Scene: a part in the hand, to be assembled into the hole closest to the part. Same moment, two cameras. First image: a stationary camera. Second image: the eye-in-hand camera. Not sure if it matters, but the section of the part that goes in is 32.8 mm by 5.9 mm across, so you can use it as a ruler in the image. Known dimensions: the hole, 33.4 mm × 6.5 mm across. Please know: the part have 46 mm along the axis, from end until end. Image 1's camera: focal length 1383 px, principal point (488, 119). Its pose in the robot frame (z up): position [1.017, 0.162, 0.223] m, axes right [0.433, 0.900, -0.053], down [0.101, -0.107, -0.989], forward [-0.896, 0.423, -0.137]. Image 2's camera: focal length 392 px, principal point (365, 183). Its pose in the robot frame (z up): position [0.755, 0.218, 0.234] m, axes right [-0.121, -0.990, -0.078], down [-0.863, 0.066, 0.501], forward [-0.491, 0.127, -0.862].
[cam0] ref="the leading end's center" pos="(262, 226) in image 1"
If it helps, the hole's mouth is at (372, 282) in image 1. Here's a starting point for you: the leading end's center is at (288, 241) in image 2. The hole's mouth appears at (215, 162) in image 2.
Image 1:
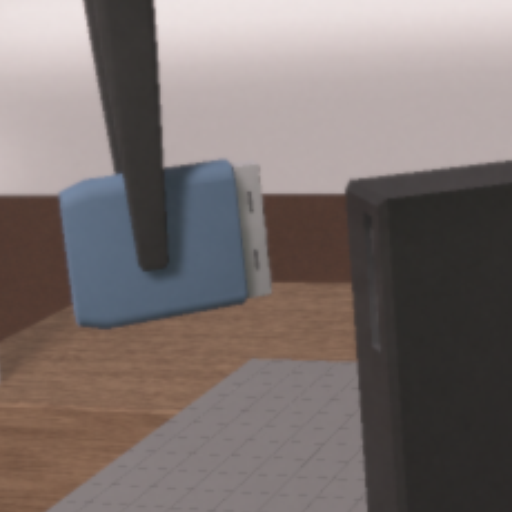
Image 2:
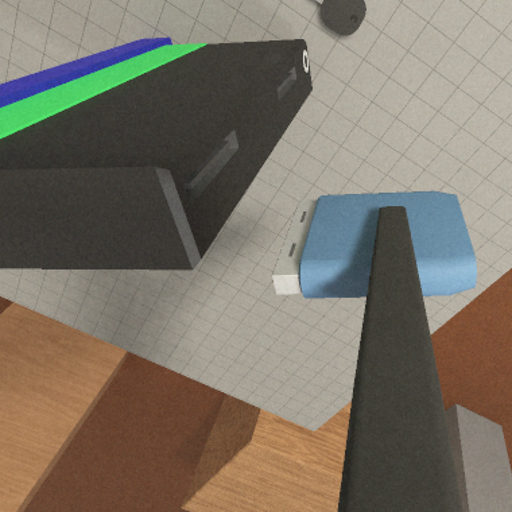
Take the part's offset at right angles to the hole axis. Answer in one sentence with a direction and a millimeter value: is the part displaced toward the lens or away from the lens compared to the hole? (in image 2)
It is displaced 2 mm toward the lens.
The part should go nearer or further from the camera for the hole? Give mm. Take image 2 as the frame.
Further, 2 mm.
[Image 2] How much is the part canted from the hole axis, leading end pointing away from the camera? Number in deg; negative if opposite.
-1
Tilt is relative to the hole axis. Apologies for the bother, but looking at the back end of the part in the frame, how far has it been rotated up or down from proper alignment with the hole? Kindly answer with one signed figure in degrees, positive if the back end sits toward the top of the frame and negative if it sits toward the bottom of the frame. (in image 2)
+2°
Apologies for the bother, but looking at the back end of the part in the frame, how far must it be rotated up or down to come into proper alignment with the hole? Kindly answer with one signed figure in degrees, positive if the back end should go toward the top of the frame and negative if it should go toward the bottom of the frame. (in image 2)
-2°
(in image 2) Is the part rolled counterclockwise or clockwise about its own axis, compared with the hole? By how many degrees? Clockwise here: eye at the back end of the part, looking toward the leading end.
1° clockwise
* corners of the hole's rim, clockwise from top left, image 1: (363, 211), (371, 216), (380, 353), (372, 346)
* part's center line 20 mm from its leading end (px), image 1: (181, 240)
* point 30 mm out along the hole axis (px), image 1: (248, 300)
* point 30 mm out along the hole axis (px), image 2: (320, 160)
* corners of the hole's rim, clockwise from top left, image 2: (234, 128), (239, 147), (190, 205), (183, 182)
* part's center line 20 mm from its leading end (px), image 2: (363, 239)
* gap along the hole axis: 22 mm
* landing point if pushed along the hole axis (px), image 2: (211, 241)
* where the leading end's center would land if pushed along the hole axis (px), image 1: (347, 215)
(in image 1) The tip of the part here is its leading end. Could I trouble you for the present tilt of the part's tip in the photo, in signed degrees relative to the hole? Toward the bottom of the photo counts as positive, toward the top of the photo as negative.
-2°
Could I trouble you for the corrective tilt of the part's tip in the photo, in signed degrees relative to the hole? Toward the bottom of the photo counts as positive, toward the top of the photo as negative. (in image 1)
+2°
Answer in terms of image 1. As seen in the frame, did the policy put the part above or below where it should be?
Above
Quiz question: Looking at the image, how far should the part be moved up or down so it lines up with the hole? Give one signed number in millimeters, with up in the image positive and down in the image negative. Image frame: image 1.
-17 mm
